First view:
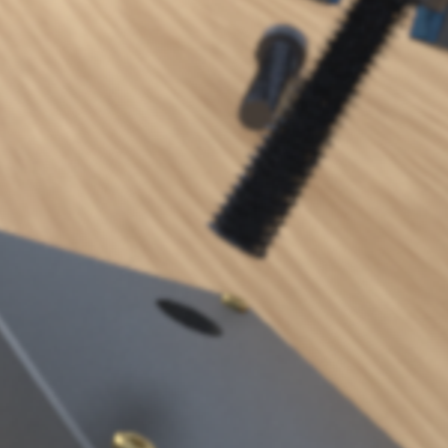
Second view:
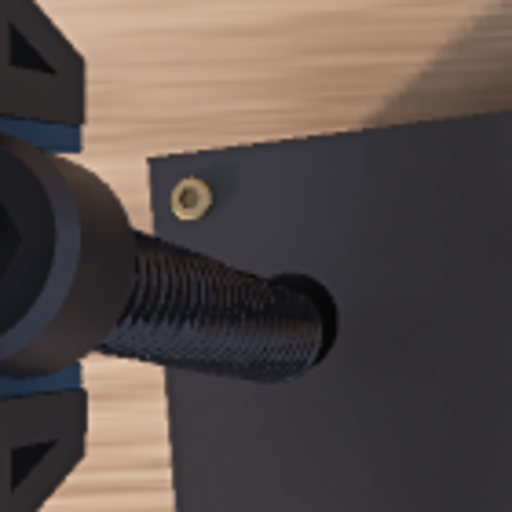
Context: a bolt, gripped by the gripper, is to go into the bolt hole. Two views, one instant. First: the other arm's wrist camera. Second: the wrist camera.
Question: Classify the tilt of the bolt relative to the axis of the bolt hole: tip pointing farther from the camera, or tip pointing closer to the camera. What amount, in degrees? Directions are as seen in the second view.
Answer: 0°

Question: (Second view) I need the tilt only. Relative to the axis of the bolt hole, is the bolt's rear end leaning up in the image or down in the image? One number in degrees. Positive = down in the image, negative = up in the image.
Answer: -5

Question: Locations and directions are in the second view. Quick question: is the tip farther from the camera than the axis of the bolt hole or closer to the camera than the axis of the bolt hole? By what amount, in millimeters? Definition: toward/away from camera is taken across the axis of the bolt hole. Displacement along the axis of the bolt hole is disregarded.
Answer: Closer, 4.6 mm

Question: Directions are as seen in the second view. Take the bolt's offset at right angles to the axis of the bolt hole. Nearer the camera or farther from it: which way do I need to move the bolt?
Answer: Farther from it.
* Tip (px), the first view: [235, 242]
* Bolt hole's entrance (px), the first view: [189, 317]
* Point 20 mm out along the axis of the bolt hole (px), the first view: [250, 197]
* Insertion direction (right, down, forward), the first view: [-0.46, 0.89, 0.03]
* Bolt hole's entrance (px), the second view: [290, 322]
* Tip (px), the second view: [276, 335]
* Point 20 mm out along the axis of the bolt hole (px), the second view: [206, 316]
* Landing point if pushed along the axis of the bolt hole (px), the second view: [329, 338]
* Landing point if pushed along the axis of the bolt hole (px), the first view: [191, 329]
